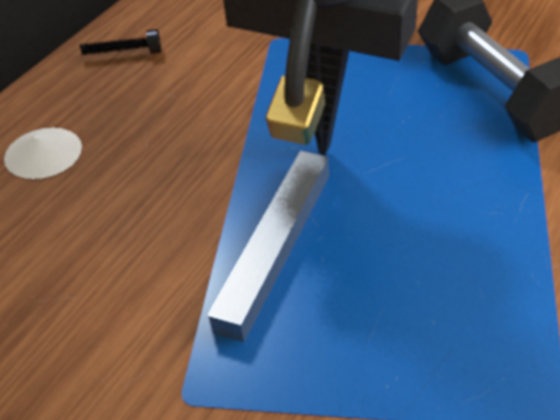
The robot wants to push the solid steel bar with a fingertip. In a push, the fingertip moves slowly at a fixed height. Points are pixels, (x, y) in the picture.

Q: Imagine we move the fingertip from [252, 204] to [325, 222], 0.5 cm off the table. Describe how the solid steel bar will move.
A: It slides, and turns clockwise by about 30° (seen from above).
